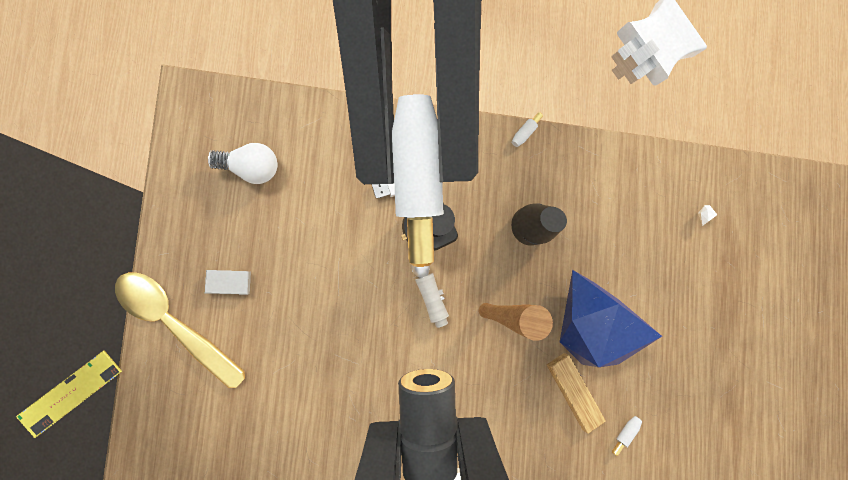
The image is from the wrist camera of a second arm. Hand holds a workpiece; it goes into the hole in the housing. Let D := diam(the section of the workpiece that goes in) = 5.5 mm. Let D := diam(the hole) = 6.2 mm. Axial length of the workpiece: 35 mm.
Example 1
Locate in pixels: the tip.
(421, 265)
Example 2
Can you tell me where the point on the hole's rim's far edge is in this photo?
(426, 374)
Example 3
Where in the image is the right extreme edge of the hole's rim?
(440, 379)
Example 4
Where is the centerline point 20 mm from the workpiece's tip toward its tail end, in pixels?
(417, 172)
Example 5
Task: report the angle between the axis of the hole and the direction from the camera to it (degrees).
65
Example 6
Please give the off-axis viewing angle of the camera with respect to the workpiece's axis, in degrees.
78
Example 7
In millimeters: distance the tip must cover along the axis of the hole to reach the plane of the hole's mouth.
26 mm
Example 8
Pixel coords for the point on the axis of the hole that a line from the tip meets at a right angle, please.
(421, 265)
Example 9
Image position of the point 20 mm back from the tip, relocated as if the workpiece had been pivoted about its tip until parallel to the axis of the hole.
(417, 172)
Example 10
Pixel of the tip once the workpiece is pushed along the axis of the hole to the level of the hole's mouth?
(426, 379)
